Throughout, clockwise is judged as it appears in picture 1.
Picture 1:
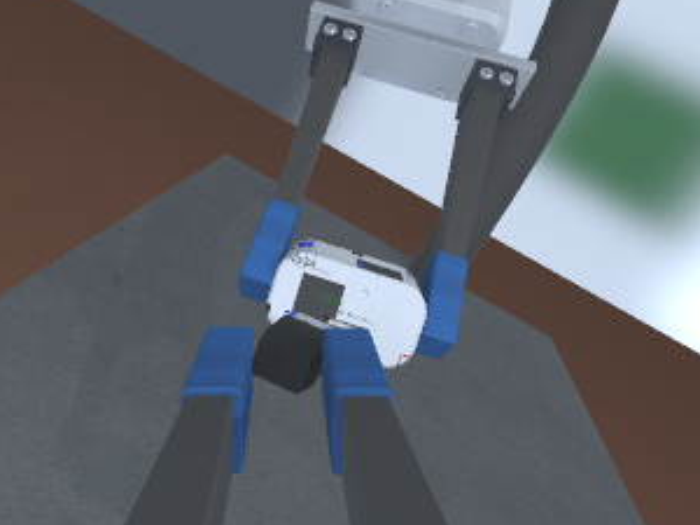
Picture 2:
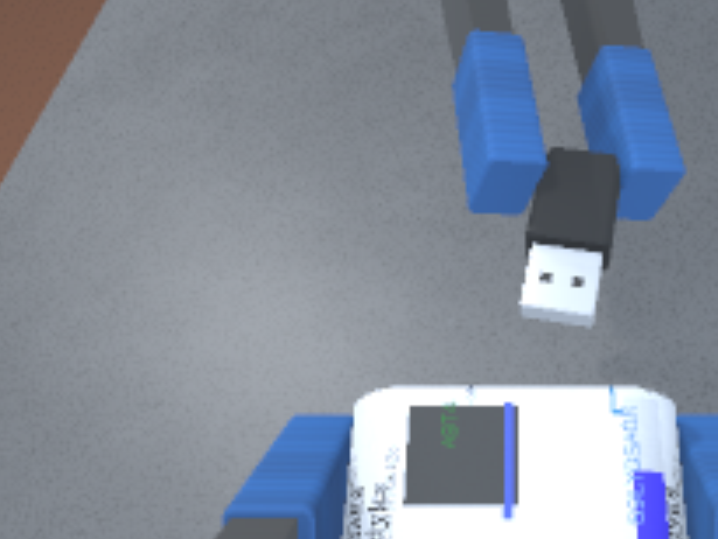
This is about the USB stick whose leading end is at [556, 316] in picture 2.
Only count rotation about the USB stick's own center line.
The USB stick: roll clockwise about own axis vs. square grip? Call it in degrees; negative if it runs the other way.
+18
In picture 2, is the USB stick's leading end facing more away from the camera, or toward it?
Toward
